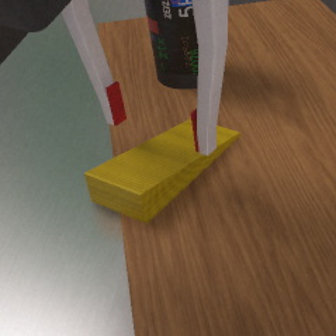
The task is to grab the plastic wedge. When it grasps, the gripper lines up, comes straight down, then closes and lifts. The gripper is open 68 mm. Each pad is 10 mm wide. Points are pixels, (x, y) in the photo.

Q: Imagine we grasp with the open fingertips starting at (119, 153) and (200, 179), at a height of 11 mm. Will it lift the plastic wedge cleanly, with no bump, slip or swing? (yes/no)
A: yes
